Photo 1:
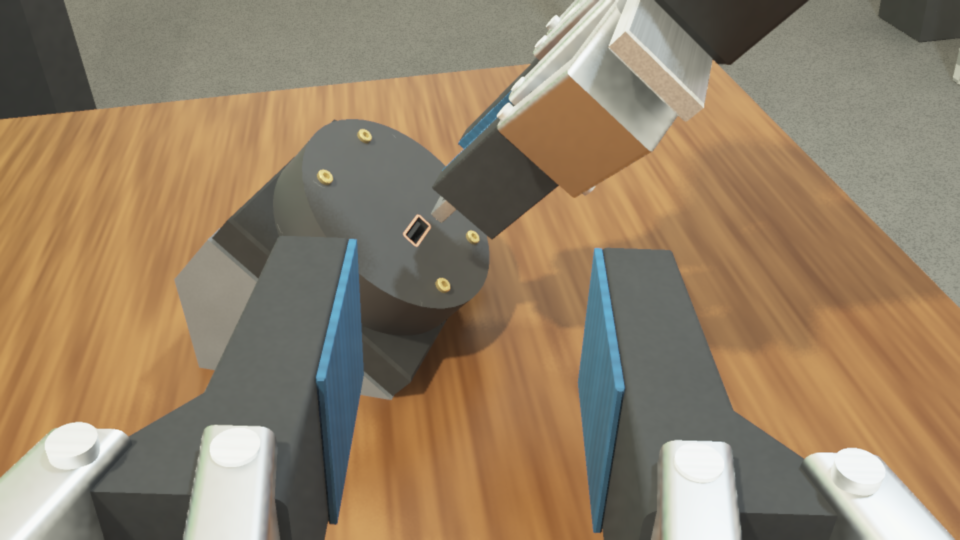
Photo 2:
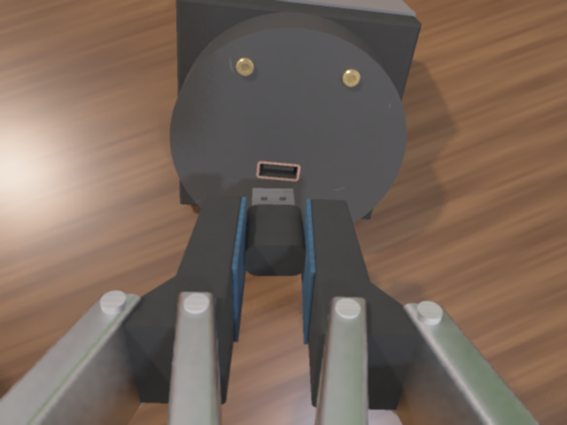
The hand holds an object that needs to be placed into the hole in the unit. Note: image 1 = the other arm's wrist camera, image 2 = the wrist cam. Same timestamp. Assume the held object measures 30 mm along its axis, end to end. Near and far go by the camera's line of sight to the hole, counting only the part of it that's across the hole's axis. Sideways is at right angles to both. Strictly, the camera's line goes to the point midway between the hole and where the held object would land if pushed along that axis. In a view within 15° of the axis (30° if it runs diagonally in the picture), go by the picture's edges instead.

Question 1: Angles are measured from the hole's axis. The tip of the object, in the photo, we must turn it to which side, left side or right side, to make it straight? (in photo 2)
right
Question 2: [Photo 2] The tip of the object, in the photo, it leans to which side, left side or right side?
left
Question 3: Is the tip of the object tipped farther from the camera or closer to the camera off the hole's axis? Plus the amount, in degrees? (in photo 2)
0.3 deg closer
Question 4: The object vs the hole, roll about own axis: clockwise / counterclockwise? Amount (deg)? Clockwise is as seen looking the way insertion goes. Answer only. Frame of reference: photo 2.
4.0 deg counterclockwise
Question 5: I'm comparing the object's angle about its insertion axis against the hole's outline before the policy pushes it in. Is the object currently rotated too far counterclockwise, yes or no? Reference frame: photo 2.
Yes.
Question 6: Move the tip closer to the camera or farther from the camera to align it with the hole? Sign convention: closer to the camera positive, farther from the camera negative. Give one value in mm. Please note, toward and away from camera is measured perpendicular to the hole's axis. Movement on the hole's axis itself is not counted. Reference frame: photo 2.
-0.2
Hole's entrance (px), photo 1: (417, 230)
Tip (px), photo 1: (440, 209)
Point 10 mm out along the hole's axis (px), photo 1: (435, 213)
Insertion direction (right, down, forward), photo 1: [-0.63, 0.52, 0.58]
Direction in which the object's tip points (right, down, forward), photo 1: [-0.64, 0.53, 0.56]
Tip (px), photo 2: (272, 194)
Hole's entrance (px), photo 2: (278, 171)
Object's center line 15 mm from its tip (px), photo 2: (274, 224)
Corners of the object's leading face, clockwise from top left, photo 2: (252, 187), (293, 188), (292, 200), (252, 200)
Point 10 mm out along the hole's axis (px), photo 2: (278, 188)
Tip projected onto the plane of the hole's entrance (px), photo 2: (273, 170)
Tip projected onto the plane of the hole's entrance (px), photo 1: (415, 233)
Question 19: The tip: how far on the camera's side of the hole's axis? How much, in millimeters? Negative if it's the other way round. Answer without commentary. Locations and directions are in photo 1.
+1.7
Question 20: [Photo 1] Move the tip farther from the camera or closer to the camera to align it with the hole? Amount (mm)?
1.7 mm farther
